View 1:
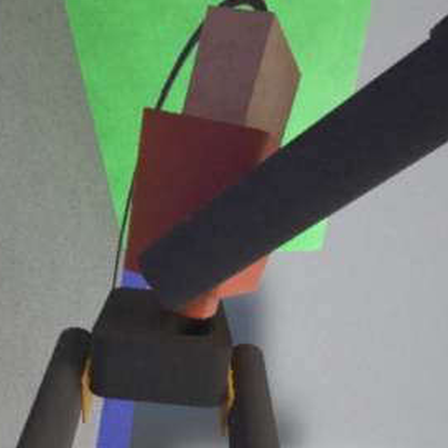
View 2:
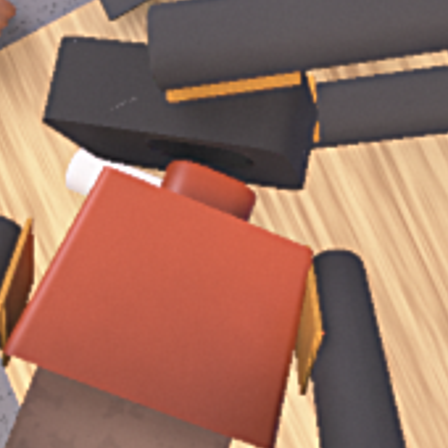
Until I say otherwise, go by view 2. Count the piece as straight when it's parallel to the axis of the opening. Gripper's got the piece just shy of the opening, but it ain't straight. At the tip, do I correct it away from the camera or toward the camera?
Toward
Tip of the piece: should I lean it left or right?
Left.
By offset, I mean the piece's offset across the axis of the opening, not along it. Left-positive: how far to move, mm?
3 mm
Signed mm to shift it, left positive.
3 mm
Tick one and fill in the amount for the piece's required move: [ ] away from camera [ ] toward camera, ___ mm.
Away from camera, 1 mm
